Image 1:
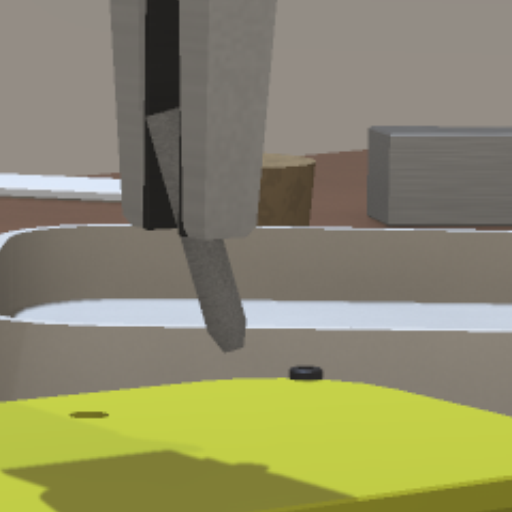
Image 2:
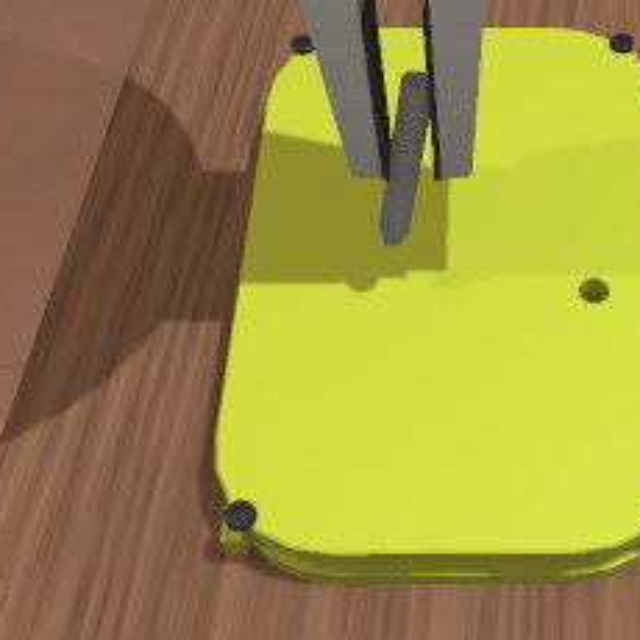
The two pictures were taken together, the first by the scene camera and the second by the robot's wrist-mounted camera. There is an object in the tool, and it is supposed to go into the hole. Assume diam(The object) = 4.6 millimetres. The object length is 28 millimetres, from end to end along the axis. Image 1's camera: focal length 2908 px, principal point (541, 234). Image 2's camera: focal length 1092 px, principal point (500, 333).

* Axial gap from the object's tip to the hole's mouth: 12.5 mm
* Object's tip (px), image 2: (392, 241)
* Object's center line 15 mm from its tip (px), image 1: (197, 223)
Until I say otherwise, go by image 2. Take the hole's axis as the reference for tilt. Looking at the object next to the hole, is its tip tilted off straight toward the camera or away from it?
Its tip is tilted off toward the camera.
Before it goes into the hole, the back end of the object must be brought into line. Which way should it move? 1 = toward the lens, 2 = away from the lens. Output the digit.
1
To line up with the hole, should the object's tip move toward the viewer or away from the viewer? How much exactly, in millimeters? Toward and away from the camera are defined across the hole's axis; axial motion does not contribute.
0.4 mm toward
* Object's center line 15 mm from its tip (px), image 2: (405, 161)
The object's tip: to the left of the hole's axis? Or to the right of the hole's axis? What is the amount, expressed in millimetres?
31.4 mm left
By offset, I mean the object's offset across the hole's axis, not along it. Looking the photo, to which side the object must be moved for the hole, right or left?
Right
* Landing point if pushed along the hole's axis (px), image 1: (231, 457)
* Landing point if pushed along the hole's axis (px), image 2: (398, 289)
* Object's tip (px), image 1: (233, 349)
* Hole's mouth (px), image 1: (89, 415)
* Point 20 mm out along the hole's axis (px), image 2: (603, 210)
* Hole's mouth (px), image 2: (593, 290)
